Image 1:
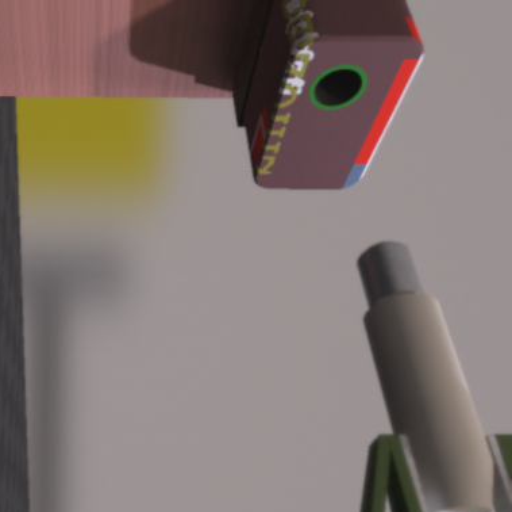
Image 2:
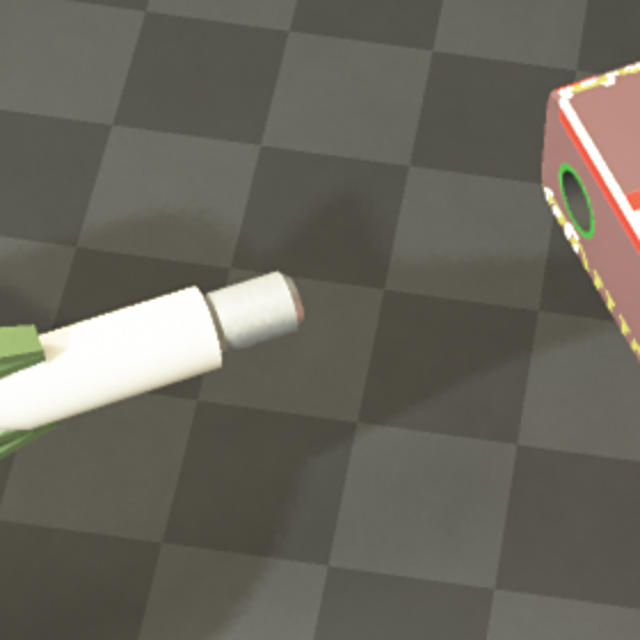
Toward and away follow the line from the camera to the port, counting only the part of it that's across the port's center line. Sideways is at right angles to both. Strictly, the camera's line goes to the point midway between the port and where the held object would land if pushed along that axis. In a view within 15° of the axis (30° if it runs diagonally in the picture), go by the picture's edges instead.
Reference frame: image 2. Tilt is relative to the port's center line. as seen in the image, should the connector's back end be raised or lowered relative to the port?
it should be lowered.
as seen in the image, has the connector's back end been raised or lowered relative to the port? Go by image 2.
it's been raised.
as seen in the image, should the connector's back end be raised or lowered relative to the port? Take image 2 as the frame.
it should be lowered.
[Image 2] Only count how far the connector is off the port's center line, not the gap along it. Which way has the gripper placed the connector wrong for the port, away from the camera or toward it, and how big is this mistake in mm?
Away from the camera, 0.8 mm.
